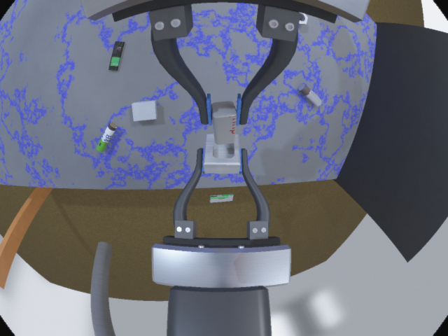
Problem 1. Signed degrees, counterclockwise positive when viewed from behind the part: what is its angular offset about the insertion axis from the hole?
+9
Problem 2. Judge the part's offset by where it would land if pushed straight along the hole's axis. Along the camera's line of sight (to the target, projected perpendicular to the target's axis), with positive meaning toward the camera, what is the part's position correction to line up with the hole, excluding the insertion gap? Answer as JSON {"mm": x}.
{"mm": 3.4}
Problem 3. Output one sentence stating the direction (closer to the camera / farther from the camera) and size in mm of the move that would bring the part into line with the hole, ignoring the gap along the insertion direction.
Move it 3.4 mm closer to the camera.
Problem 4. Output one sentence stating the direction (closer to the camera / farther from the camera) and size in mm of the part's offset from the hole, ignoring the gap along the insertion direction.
The part is 3.4 mm farther from the camera.
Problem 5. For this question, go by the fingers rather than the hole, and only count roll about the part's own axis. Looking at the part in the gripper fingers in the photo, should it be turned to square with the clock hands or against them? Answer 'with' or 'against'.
with
